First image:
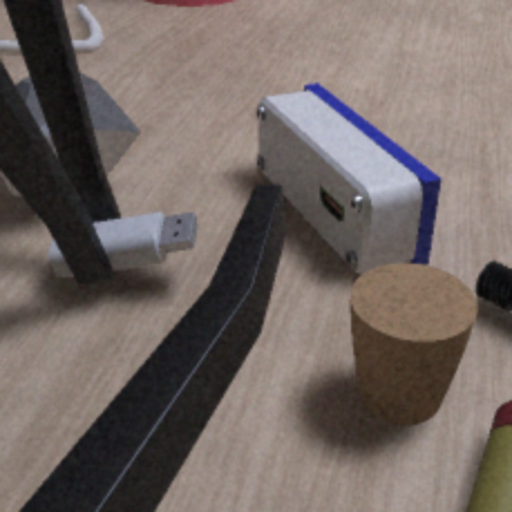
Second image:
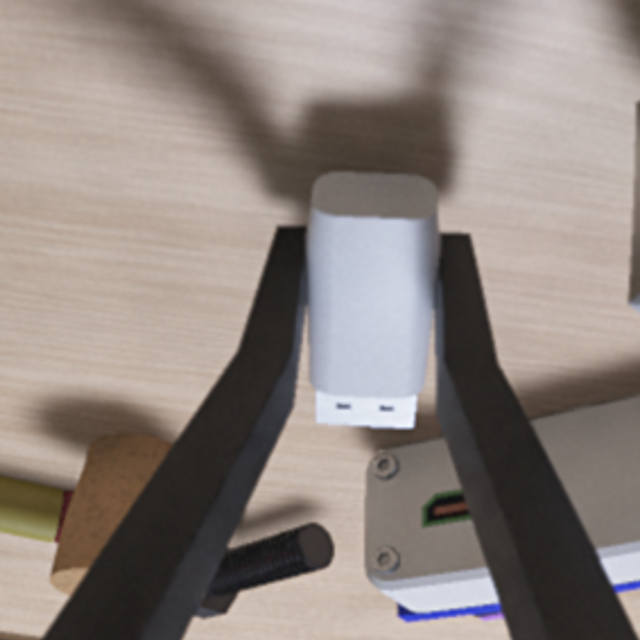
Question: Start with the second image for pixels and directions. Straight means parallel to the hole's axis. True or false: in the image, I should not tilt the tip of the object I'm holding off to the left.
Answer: True
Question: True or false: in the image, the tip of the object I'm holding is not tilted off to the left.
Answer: False
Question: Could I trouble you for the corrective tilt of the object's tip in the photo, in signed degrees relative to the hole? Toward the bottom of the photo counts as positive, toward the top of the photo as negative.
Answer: -11°
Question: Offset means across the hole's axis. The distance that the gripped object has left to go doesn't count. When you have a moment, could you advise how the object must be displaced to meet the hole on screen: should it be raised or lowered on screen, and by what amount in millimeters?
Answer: Raised, 2 mm
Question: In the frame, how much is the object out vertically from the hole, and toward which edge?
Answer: 2 mm, toward the bottom edge
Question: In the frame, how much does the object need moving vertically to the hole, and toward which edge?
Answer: 2 mm, toward the top edge
